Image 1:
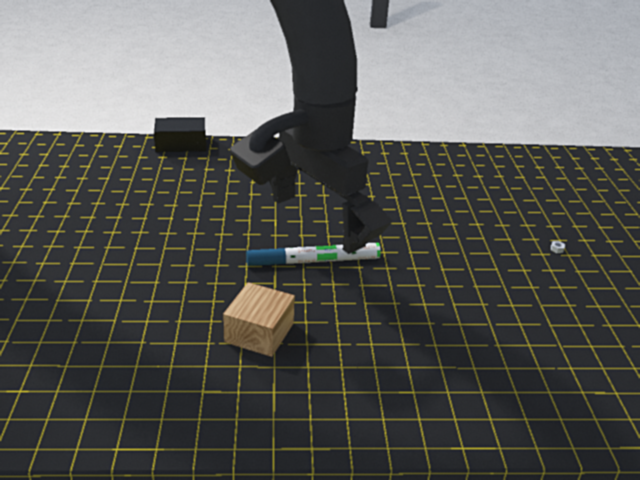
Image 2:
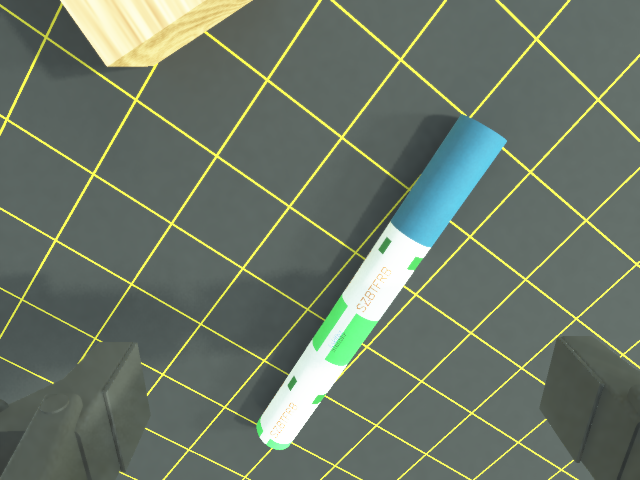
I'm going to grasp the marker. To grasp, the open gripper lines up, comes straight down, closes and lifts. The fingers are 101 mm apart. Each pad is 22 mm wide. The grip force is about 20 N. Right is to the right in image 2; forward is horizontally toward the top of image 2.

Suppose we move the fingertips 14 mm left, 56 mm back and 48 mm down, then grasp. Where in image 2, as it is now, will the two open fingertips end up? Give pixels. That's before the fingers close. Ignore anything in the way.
(172, 412) and (424, 407)

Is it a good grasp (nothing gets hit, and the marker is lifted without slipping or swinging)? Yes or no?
Yes

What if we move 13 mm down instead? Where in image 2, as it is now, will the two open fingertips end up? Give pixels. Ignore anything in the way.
(160, 348) and (524, 343)

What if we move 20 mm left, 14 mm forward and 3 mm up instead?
(40, 340) and (479, 335)

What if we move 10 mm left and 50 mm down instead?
(165, 284) and (448, 281)
